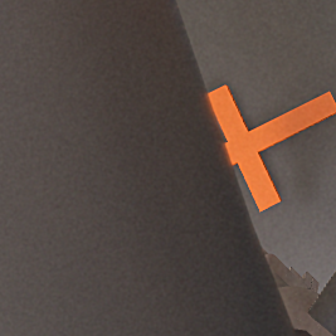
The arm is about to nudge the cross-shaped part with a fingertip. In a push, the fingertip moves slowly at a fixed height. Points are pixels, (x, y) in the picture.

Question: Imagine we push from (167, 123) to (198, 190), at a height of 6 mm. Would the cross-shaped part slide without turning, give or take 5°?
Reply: No

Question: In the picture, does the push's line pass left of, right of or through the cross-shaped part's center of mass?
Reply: Left of it

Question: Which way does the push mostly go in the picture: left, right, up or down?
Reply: down
